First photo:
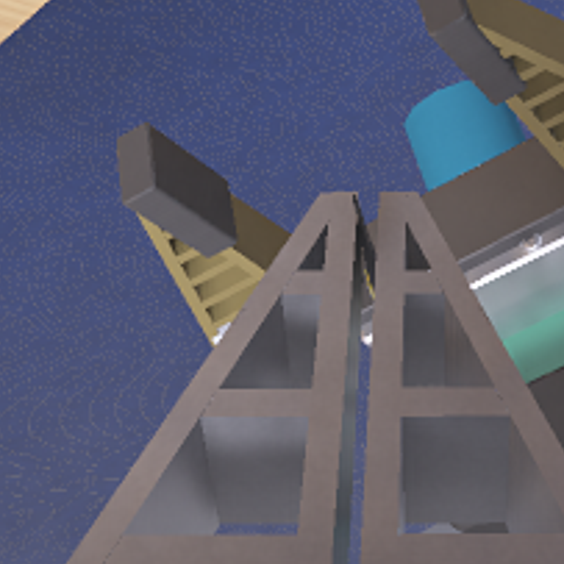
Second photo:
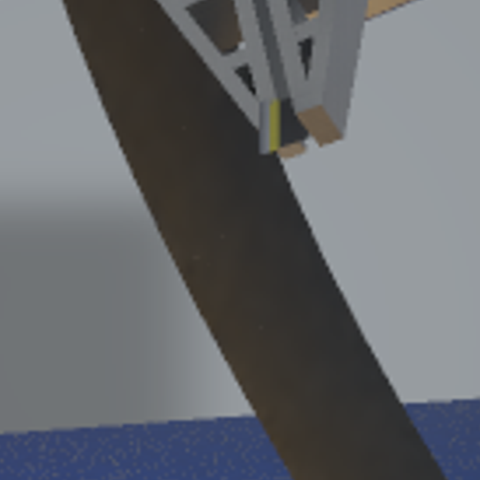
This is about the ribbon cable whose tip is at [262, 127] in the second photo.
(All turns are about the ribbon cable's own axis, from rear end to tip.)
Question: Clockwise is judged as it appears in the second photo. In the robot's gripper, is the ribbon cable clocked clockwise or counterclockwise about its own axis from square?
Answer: clockwise
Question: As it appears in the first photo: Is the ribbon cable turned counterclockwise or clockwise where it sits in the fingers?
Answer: counterclockwise
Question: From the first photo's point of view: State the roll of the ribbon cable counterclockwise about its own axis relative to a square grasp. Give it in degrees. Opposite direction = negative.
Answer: 20
